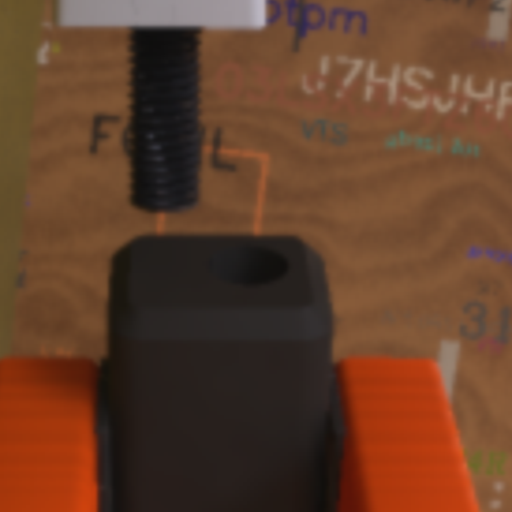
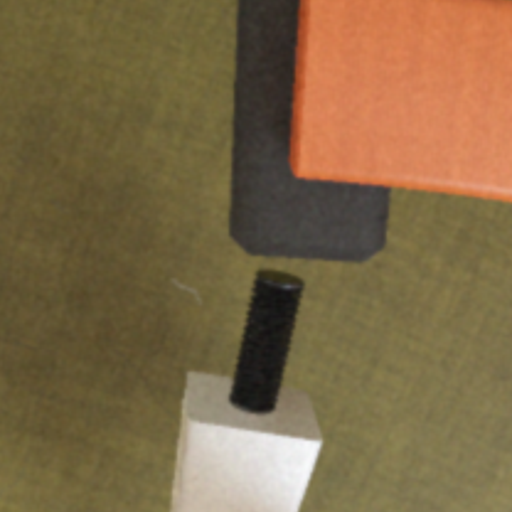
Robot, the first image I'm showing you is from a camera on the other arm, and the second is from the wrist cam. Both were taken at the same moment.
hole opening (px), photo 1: (248, 264)
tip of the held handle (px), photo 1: (164, 202)
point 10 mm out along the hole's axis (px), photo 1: (251, 183)
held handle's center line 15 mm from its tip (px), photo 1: (164, 69)
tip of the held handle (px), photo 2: (280, 276)
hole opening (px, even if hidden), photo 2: (297, 247)
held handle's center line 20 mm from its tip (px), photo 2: (254, 394)
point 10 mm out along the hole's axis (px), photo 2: (292, 314)
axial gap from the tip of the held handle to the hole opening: 6.8 mm
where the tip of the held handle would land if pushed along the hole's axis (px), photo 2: (283, 233)
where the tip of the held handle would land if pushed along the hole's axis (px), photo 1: (164, 257)
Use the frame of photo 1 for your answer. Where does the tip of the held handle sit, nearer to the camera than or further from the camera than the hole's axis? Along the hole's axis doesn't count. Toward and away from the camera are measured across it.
further
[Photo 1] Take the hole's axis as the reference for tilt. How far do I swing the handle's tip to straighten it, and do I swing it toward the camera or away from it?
8.5°, away from the camera
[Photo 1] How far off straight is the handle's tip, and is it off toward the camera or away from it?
8.5°, toward the camera
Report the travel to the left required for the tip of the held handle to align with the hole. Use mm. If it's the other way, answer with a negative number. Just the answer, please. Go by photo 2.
-2.2
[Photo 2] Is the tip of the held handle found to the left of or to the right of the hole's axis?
left
